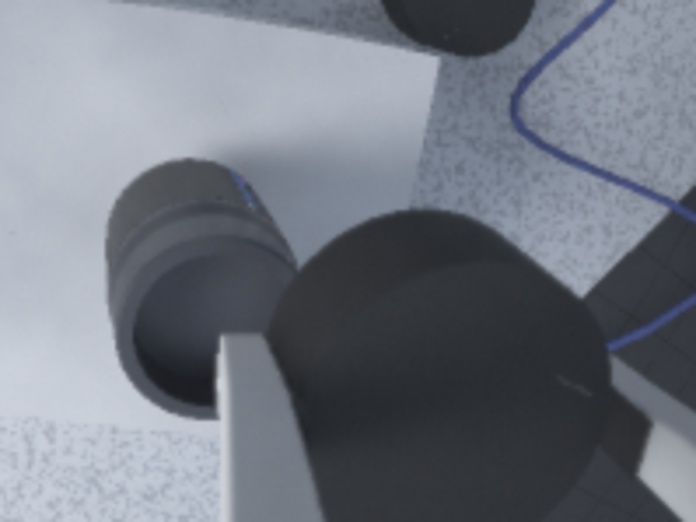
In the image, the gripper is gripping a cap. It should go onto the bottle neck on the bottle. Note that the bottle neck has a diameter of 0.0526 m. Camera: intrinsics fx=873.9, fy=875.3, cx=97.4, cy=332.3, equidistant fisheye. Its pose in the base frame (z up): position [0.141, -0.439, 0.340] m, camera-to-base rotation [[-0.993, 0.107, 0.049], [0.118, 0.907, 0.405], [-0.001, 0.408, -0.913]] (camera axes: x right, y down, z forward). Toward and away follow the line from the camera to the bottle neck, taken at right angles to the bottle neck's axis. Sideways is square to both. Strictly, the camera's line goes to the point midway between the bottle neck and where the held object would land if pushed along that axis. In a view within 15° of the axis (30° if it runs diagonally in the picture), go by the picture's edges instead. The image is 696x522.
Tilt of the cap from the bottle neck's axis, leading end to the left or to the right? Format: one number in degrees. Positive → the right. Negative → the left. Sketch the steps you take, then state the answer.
Leading end at [409, 353]
20 mm back along its center line: [445, 404]
If it were straight, that would be at [445, 404]
The difference has a component of 0.0 px to the right
At about 5.78 px/mm, that's 0.0 / 5.78 = 0.0 mm
Its back end leans asin(0.0 / 20) = 0° that way
=> 0
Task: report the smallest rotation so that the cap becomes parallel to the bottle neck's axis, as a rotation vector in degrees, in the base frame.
[0, 0, 0]
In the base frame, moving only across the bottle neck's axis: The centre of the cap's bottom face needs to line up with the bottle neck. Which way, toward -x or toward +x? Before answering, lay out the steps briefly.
Move to the right ≈ -36.0 mm, along [-0.92, -0.38, 0.00]
Move away from the viewer ≈ 6.4 mm, along [-0.38, 0.92, 0.00]
x: -36.0 × -0.92 + 6.4 × -0.38 = 30.7 mm
=> +x
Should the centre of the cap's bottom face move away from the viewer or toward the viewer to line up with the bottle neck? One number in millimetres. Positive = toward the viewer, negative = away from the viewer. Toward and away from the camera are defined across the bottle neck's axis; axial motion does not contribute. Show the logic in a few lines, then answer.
Leading end at [409, 353], bottle neck at [216, 333]
Gap along the axis ≈ 61.0 mm
Pushed straight on, it lands at [332, 249]
Its miss has a component of 23.2 px toward the viewer
Scale that way ≈ 3.61 px/mm
Offset = 23.2 / 3.61 = 6.4 mm
=> -6.4
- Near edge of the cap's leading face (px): [354, 225]
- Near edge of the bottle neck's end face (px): [171, 252]
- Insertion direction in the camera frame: [0.00, -0.41, 0.91]
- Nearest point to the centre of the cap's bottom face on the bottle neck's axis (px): [253, 461]
